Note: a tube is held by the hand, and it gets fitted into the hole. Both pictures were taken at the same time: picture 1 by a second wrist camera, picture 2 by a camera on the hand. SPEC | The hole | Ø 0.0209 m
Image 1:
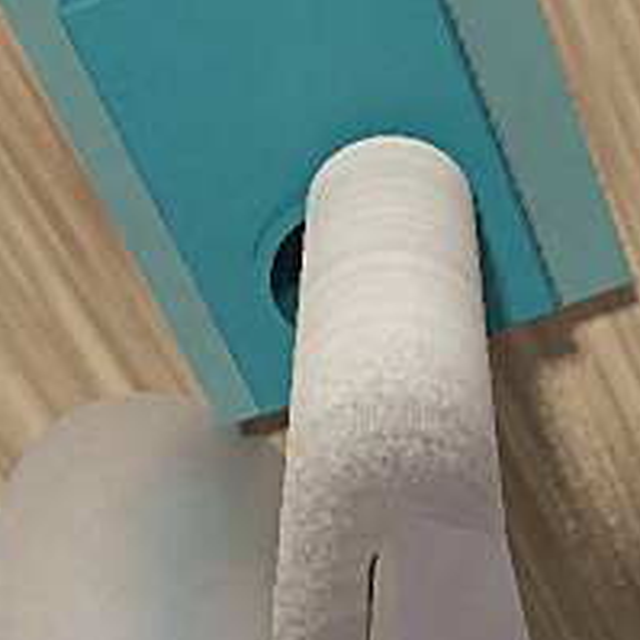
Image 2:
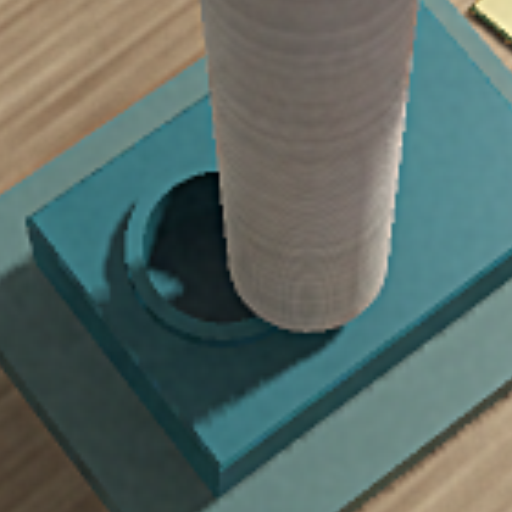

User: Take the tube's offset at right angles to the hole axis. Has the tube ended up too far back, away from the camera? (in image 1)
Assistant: No
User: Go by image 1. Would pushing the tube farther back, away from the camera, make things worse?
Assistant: No
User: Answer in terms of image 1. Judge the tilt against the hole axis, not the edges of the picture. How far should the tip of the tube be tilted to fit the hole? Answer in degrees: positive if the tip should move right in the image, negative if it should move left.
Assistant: -4°
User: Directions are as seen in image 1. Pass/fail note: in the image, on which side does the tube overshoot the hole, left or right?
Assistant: Right
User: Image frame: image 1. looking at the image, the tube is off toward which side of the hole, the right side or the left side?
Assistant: the right side
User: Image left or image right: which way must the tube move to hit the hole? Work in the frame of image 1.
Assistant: Image left
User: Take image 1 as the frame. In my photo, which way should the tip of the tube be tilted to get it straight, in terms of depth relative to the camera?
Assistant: Away from the camera
